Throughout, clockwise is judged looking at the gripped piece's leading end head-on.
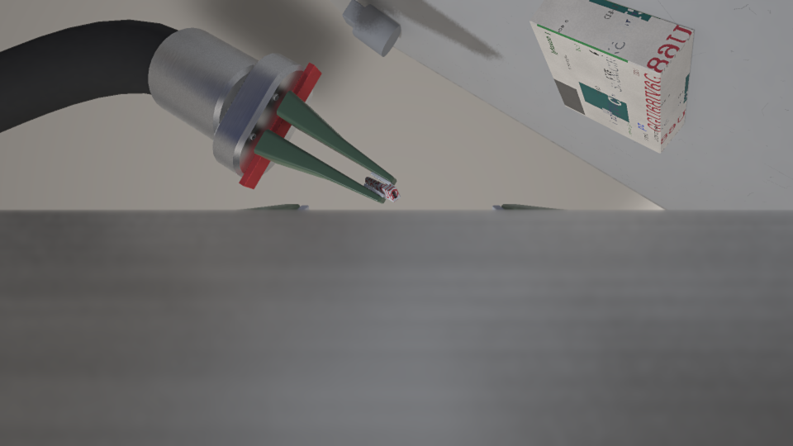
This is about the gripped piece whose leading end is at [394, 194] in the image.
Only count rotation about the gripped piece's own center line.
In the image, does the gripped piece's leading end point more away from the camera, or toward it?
toward
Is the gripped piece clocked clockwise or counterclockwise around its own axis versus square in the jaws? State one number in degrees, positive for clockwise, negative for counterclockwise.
27.5
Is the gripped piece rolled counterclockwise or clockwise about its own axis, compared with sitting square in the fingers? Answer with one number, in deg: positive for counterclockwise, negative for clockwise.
-27.5
